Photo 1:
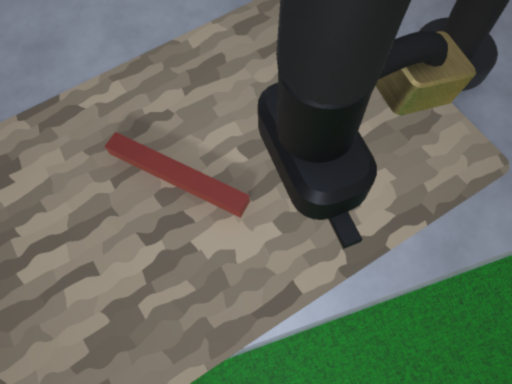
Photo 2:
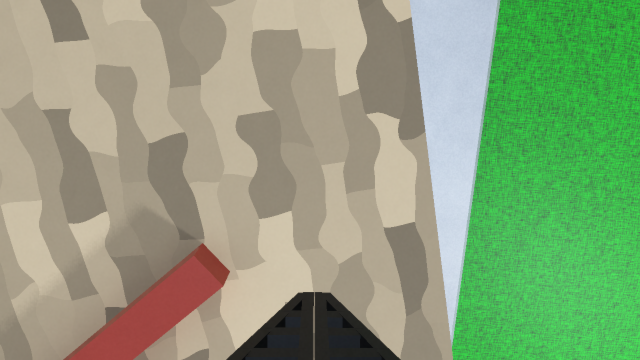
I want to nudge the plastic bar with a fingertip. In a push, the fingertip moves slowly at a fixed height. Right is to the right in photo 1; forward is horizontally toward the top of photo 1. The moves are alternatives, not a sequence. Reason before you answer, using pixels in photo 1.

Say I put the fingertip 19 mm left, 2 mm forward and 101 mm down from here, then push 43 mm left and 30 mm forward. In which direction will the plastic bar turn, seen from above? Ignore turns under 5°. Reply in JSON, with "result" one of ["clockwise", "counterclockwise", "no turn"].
Center of mass: (176, 173)
Path: (274, 237) to (230, 208)
The line of the push goes through the center of mass.
That leaves almost no lever to turn it.
Answer: {"result": "no turn"}

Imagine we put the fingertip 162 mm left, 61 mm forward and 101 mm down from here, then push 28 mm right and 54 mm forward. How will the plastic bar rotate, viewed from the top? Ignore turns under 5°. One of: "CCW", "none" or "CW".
Center of mass: (176, 173)
Path: (132, 182) to (165, 135)
Looking along the push, its line passes 35 mm left of the center of mass.
Pushing on the left turns it clockwise.
Answer: CW

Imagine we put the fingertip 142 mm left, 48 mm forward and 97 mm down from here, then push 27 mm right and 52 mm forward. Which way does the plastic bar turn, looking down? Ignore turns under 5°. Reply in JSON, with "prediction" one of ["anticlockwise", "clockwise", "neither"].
Center of mass: (176, 173)
Path: (149, 192) to (180, 146)
Looking along the push, its line passes 12 mm left of the center of mass.
Pushing on the left turns it clockwise.
Answer: {"prediction": "clockwise"}

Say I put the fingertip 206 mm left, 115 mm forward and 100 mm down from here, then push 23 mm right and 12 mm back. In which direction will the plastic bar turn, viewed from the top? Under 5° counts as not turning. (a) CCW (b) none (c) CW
Center of mass: (176, 173)
Path: (97, 135) to (117, 145)
The line of the push goes through the center of mass.
That leaves almost no lever to turn it.
Answer: b

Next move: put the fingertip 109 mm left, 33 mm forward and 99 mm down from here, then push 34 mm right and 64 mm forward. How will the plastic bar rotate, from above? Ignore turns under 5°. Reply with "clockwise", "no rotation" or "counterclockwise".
Center of mass: (176, 173)
Path: (182, 206) to (219, 148)
Looking along the push, its line passes 25 mm right of the center of mass.
Pushing on the right turns it counterclockwise.
Answer: counterclockwise
